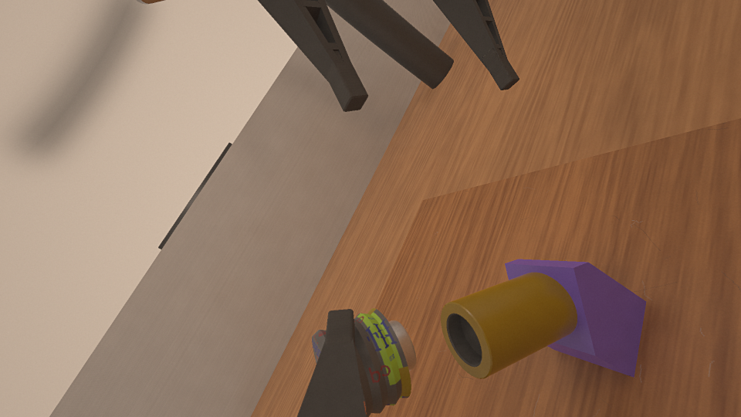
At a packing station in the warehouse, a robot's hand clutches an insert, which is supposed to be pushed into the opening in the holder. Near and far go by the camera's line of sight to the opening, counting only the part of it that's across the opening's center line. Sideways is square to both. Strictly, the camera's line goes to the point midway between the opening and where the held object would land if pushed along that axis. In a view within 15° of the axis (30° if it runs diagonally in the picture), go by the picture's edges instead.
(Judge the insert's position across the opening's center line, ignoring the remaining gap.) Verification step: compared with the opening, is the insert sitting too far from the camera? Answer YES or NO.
YES
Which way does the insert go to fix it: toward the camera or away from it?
Toward the camera, 6.4 mm.
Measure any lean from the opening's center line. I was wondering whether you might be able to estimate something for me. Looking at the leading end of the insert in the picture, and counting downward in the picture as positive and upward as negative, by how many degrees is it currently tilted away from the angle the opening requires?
-3°
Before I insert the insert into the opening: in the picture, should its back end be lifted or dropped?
Lifted
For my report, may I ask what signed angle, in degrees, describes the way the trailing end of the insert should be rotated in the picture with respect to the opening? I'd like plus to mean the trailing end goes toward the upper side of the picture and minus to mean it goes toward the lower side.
+3°
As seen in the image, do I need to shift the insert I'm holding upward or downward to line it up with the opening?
downward
